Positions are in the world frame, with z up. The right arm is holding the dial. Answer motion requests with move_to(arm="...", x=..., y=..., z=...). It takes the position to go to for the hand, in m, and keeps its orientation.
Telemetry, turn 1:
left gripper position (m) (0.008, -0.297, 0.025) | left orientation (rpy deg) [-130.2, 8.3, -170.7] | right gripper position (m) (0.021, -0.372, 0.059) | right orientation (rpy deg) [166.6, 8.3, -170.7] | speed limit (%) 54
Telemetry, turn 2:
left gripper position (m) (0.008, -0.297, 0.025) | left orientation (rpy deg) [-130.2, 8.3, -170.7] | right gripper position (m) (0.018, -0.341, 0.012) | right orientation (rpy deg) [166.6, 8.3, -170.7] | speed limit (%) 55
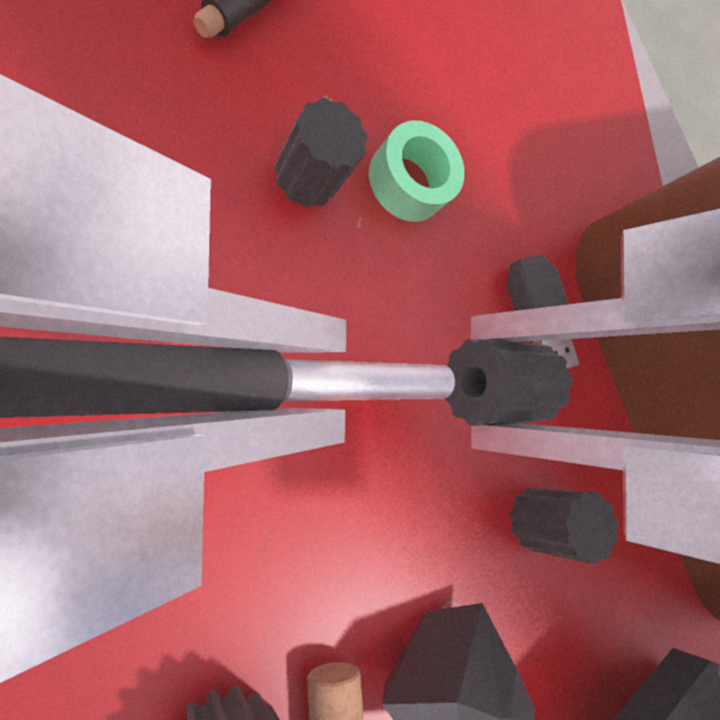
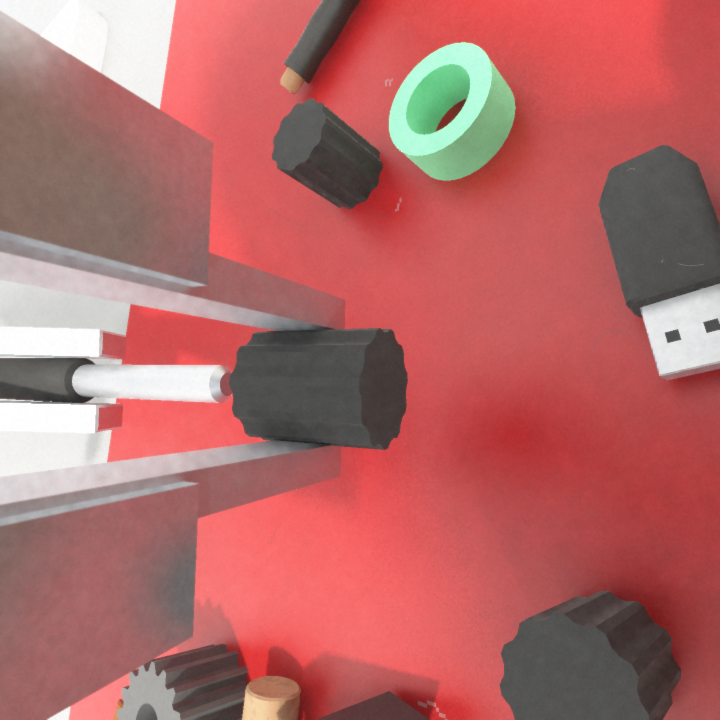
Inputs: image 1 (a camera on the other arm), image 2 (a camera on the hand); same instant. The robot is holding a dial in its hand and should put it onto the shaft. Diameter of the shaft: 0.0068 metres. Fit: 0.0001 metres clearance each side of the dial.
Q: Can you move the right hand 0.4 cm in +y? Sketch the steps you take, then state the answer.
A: Now at (0.018, -0.341, 0.012)
Move by (0.000, 0.004, 0.000)
x: 0.018 + 0.000 = 0.018
y: -0.341 + 0.004 = -0.337
z: 0.012 + 0.000 = 0.012
Final answer: move_to(arm="right", x=0.018, y=-0.337, z=0.012)
